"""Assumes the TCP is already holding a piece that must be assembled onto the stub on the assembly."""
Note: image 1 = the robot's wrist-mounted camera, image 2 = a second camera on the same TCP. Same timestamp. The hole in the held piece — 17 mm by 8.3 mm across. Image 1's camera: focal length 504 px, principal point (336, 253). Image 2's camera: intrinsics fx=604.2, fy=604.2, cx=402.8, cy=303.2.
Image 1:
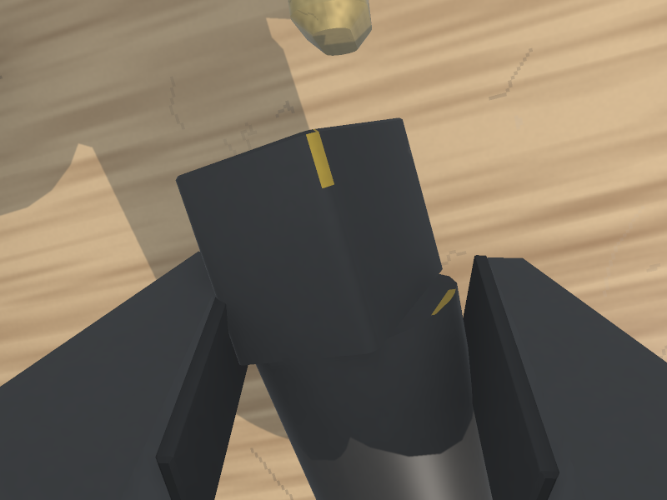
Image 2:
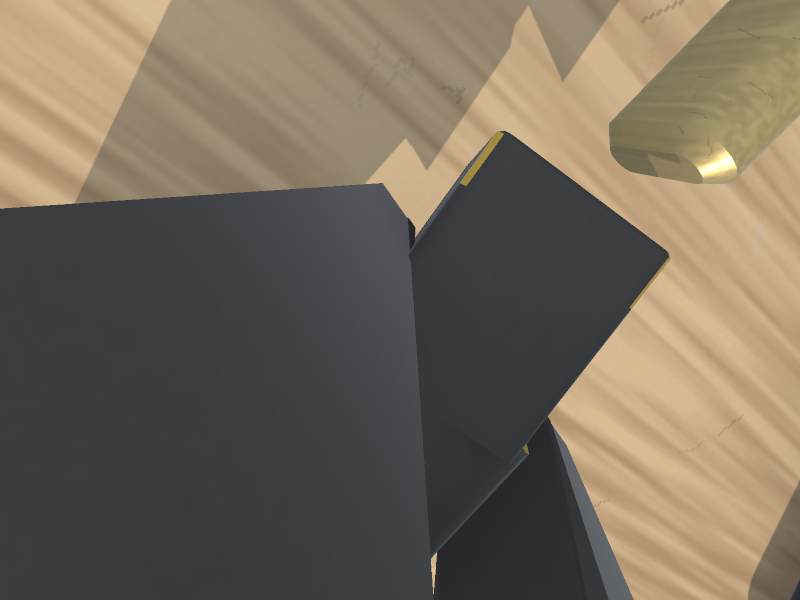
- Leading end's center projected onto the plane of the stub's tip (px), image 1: (288, 50)

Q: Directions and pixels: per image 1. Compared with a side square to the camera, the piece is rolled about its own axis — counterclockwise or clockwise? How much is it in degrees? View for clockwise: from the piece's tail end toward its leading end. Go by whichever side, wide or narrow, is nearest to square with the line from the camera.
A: 29° counterclockwise

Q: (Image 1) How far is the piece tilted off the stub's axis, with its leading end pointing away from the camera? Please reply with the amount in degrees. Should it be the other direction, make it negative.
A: 1
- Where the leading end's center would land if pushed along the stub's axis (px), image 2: (626, 123)
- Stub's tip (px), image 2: (652, 164)

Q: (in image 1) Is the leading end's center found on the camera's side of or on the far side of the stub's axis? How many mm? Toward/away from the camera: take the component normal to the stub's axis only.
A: 0 mm

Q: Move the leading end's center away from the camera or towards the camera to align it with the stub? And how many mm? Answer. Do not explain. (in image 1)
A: 0 mm
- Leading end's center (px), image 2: (551, 200)

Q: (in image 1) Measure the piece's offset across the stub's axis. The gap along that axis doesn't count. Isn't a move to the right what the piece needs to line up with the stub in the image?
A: Yes

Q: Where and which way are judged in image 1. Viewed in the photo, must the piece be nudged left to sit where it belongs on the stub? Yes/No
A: No
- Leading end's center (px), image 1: (301, 143)

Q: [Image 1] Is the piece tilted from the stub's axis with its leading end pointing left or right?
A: Left
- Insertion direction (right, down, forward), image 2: [0.70, -0.71, -0.05]
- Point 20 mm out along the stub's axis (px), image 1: (361, 239)

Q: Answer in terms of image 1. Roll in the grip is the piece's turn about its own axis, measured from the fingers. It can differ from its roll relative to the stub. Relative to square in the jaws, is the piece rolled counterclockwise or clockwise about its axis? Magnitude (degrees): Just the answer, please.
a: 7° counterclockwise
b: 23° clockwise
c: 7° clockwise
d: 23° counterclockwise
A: d
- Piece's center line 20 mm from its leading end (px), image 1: (355, 321)

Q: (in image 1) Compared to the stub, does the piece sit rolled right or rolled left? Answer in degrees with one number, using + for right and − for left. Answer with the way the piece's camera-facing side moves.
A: -19
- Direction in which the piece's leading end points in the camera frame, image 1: [-0.29, -0.94, -0.16]
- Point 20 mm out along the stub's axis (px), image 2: (496, 321)
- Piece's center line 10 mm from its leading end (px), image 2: (482, 292)
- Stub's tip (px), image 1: (336, 43)
